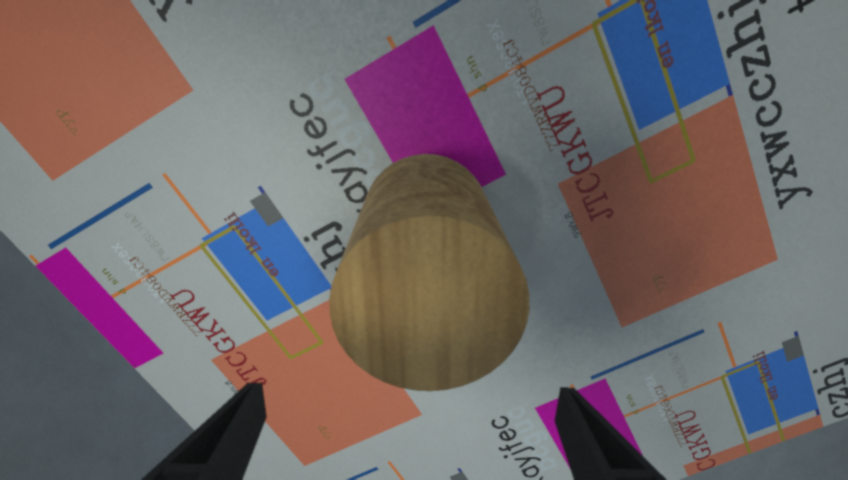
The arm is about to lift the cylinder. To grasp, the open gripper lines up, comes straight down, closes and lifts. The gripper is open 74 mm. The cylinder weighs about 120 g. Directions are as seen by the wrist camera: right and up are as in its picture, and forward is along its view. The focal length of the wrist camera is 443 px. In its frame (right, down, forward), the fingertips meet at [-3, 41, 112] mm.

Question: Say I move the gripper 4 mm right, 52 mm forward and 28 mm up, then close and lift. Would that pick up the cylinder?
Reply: Yes.
